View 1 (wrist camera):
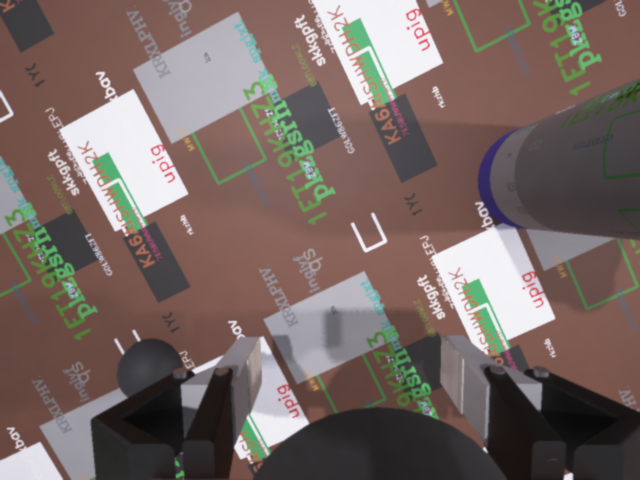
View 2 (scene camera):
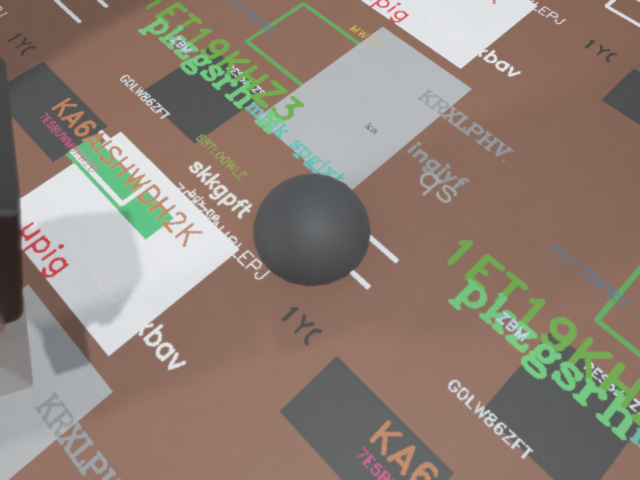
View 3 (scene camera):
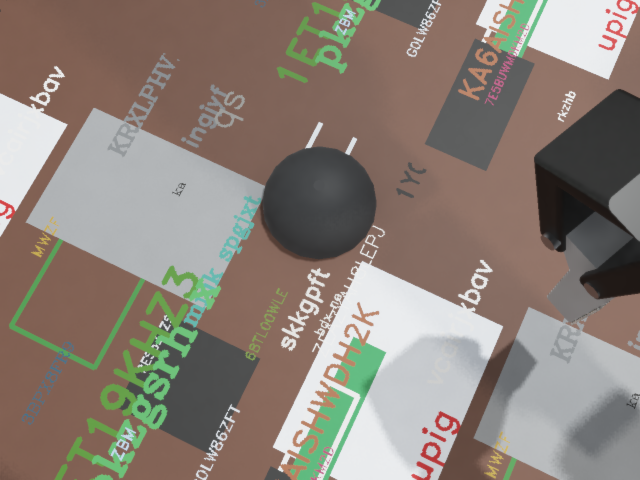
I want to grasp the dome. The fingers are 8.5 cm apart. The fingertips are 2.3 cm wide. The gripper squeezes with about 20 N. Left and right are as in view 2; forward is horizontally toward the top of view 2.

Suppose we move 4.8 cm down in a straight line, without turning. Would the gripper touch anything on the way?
No.
